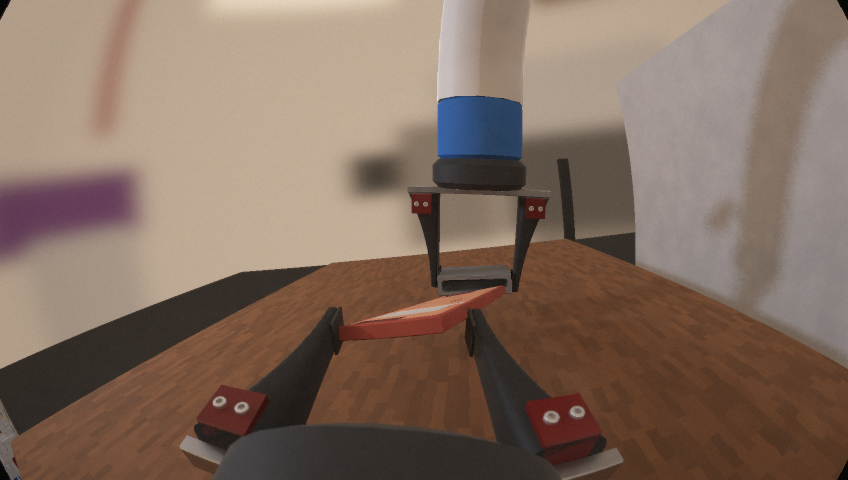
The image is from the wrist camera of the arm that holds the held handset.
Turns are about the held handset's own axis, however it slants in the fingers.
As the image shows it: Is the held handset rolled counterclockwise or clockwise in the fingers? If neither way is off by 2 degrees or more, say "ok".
counterclockwise
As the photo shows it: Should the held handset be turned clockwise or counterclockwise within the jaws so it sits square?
clockwise
